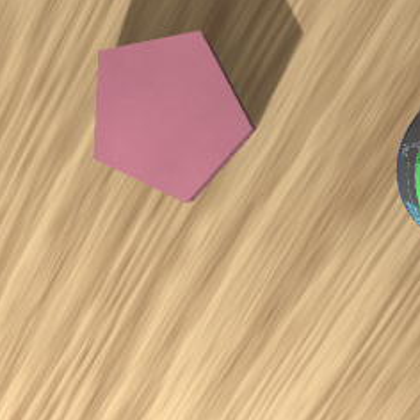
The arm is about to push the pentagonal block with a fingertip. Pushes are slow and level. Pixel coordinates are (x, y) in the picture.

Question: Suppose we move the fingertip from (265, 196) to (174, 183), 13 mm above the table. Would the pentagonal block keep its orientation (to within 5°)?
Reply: No

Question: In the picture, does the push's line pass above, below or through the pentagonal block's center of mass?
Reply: Below it

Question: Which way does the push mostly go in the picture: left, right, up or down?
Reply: left
